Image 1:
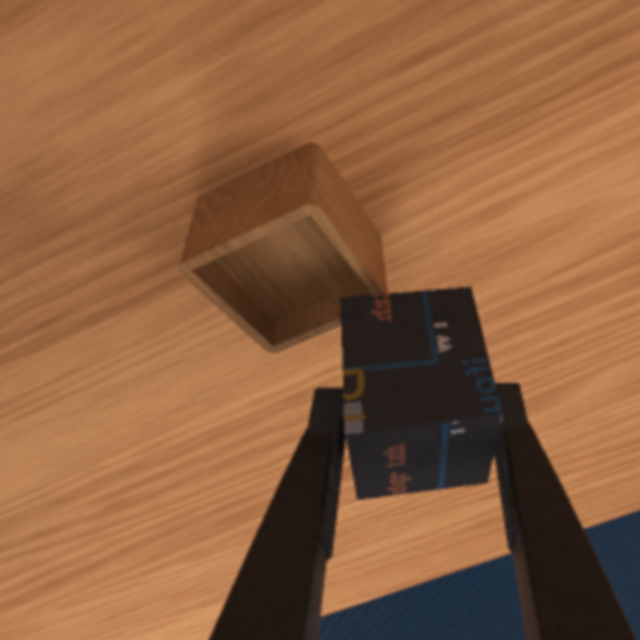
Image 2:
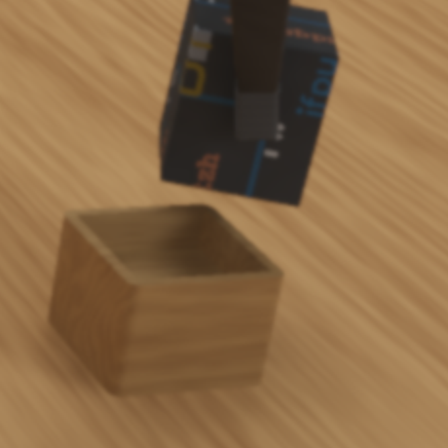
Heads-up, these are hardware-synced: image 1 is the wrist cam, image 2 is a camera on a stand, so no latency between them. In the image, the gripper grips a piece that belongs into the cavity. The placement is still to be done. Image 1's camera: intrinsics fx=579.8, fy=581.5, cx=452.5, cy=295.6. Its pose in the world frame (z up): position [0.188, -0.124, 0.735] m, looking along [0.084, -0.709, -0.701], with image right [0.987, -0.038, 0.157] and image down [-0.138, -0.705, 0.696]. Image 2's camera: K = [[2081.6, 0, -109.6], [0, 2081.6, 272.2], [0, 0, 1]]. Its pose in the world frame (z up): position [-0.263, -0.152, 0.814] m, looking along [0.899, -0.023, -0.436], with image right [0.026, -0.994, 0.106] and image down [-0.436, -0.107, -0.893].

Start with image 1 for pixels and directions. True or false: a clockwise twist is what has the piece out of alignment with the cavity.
True
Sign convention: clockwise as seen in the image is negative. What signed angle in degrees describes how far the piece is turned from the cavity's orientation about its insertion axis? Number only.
-25
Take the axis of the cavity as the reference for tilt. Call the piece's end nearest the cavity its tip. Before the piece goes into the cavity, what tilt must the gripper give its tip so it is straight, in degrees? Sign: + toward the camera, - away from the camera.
-3°
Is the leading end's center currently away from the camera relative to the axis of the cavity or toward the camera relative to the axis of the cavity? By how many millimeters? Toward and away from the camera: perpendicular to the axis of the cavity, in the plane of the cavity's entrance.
10 mm away
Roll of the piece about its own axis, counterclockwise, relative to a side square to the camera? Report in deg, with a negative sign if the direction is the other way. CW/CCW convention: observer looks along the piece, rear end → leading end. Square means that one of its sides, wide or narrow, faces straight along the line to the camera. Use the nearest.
-4
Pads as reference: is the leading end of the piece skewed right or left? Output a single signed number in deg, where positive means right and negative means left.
-6
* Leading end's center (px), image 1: [407, 331]
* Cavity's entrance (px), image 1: [290, 287]
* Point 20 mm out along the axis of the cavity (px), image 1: [286, 347]
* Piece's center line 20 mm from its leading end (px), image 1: [415, 396]
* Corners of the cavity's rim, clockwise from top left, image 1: [190, 270], [310, 214], [378, 302], [273, 346]
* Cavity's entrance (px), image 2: [172, 242]
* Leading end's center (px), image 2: [226, 168]
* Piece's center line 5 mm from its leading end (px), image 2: [231, 149]
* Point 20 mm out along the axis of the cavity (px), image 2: [187, 160]
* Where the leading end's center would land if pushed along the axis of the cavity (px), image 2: [220, 199]
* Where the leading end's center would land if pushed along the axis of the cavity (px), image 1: [404, 310]
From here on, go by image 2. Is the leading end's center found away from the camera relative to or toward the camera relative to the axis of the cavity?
Away
